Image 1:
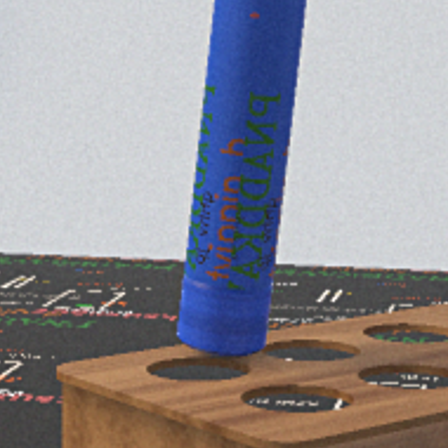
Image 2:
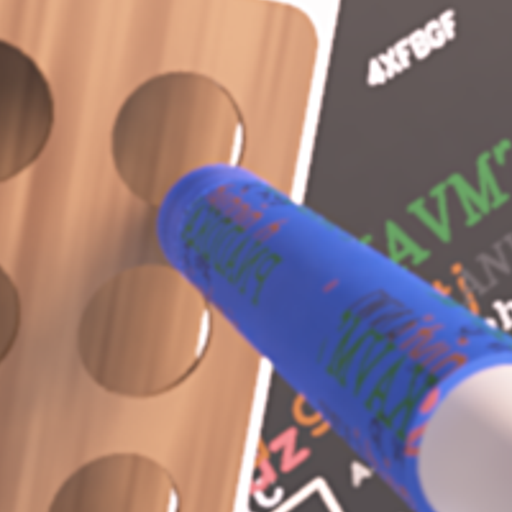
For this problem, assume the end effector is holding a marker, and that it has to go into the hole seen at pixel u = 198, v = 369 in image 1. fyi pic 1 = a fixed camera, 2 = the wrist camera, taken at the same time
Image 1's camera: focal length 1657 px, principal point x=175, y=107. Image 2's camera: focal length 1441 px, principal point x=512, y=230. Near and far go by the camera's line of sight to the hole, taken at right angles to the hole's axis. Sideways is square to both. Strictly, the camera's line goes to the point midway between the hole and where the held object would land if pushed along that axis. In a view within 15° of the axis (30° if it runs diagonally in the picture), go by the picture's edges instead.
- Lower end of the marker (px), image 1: x=220, y=343
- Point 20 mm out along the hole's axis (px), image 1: x=198, y=266
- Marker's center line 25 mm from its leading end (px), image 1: x=234, y=222
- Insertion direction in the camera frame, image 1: [0.00, 1.00, 0.07]
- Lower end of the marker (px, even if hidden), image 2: x=216, y=222
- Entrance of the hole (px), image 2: x=179, y=140
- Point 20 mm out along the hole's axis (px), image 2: x=234, y=163
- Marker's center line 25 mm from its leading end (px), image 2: x=263, y=260
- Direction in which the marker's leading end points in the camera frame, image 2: [-0.43, -0.21, 0.88]
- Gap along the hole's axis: 2 mm
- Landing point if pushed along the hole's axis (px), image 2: x=210, y=219
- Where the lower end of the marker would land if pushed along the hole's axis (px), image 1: x=220, y=355
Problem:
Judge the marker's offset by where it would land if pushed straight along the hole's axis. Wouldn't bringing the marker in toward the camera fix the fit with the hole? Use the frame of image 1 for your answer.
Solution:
Yes
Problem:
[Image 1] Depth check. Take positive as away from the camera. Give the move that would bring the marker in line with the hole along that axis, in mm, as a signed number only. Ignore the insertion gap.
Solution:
-12
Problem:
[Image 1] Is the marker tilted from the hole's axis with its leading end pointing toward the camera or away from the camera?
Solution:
Away
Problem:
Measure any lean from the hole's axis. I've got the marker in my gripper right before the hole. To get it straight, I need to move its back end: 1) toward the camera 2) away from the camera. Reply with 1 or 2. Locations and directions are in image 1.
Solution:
2
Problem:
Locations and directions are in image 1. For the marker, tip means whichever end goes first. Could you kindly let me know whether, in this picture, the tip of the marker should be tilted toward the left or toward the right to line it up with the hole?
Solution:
The tip should be tilted toward the right.
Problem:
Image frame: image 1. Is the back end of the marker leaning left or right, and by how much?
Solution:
Right, 6°
